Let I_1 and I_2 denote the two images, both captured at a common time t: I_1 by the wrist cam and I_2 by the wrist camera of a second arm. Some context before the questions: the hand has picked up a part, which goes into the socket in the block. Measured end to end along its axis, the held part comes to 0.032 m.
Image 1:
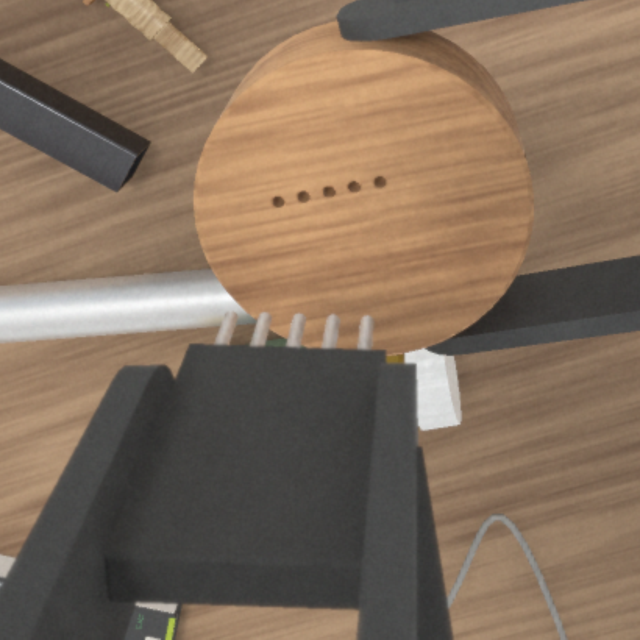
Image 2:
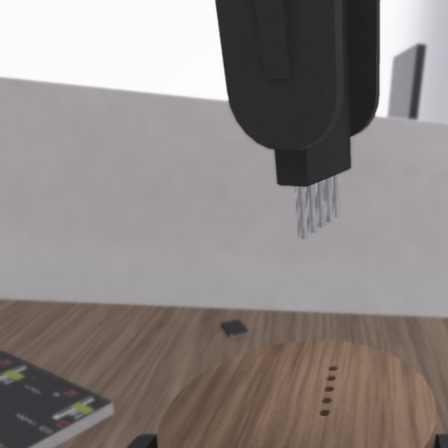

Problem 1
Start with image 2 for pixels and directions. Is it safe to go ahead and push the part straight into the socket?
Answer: Not yet. Turn the part 14 degrees counterclockwise, as seen from its back end. Then guide it straight in.
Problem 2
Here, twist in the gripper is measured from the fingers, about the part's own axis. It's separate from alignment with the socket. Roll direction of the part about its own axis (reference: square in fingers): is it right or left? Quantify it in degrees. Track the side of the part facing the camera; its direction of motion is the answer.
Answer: 3 degrees left
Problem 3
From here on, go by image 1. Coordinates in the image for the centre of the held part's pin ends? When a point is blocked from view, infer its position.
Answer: (299,319)
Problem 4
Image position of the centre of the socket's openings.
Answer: (328,192)
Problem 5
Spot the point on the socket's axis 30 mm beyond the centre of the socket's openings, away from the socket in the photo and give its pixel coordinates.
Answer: (299,320)
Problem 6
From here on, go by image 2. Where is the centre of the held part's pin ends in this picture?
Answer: (320,226)
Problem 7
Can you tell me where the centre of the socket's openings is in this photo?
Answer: (328,388)
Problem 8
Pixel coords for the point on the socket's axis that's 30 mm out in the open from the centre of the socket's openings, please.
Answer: (320,224)
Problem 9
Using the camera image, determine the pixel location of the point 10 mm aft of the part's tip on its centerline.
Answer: (317,160)
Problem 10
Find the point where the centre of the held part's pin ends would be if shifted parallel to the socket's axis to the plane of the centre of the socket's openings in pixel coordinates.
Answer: (328,388)
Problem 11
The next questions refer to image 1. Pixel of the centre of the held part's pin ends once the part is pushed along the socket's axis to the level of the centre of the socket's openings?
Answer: (328,192)
